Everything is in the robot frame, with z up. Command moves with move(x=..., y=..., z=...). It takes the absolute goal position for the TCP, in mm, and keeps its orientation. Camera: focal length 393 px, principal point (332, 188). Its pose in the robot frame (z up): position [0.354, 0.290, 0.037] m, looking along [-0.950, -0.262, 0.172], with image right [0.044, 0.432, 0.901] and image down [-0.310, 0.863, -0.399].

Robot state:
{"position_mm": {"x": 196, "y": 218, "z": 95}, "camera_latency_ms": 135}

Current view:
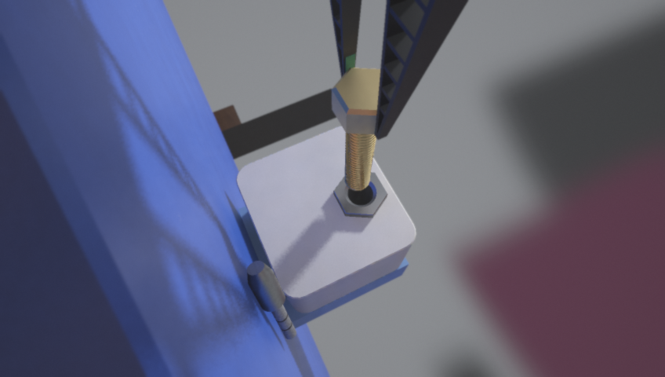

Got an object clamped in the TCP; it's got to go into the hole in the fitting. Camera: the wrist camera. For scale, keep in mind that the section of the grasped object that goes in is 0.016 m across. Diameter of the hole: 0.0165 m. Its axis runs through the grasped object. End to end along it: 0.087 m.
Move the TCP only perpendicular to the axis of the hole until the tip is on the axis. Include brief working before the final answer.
Now at {"x": 196, "y": 218, "z": 95}
Move by {"x": 1, "y": 5, "z": 0}
x: 196 + 1 = 197
y: 218 + 5 = 223
z: 95 + 0 = 95
Answer: move(x=197, y=223, z=95)
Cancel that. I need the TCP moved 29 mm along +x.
move(x=225, y=218, z=95)
